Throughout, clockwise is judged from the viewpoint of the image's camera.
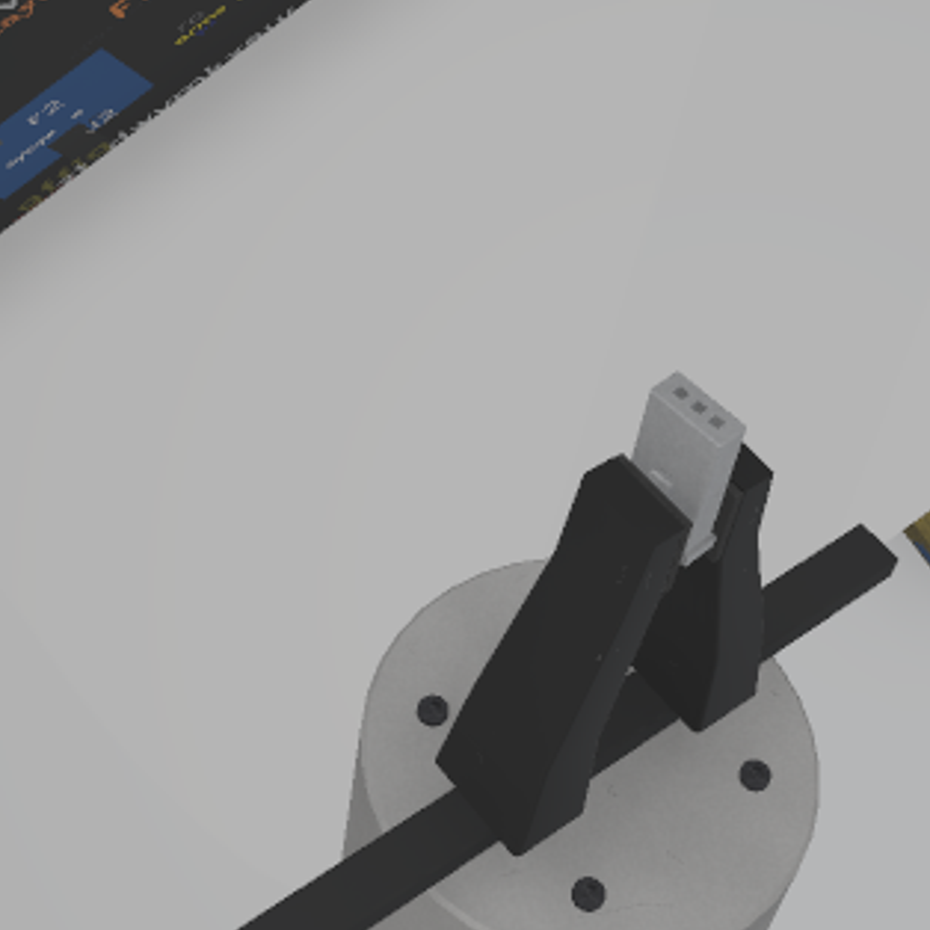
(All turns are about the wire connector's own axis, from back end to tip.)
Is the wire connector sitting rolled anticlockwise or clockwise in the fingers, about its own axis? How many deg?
5° anticlockwise
